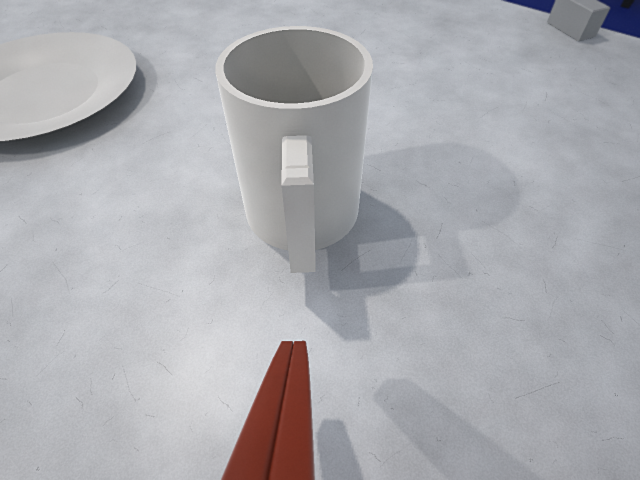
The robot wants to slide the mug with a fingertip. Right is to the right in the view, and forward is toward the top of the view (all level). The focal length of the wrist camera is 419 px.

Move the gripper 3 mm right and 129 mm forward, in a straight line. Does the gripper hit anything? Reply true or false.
true
